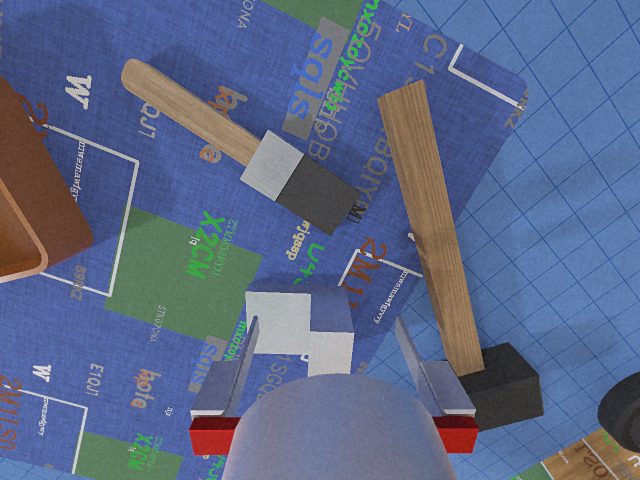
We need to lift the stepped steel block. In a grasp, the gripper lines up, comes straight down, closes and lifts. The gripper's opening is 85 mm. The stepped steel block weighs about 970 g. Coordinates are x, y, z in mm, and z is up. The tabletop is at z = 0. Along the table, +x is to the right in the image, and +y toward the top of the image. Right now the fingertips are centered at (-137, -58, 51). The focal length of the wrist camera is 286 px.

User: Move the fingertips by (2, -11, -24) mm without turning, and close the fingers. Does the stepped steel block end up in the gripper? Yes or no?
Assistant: Yes

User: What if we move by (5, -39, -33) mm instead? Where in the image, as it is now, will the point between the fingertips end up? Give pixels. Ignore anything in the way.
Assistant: (332, 341)

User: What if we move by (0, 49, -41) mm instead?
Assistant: (325, 229)
